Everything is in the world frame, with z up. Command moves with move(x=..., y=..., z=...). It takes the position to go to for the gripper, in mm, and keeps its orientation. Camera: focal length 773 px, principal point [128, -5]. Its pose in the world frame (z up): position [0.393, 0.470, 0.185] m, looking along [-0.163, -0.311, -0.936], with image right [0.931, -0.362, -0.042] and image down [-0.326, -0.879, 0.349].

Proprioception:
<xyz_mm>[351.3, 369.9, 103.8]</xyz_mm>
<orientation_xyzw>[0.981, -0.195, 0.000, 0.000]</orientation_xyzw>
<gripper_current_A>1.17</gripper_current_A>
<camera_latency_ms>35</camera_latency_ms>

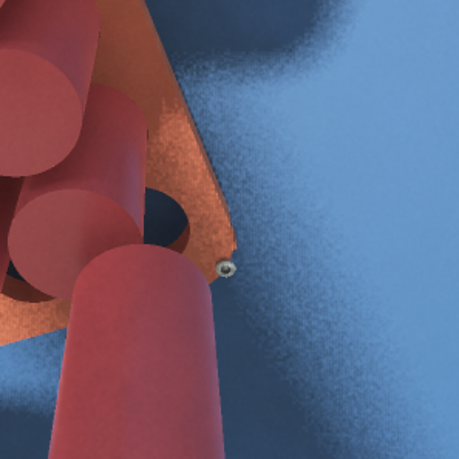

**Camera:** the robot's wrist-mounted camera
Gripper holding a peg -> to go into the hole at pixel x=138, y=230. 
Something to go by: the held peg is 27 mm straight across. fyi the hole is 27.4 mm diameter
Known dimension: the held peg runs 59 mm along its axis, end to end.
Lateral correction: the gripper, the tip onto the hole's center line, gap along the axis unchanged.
move(x=341.3, y=350.1, z=103.8)
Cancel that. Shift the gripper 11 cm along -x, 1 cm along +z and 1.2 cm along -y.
move(x=241.3, y=357.9, z=113.8)
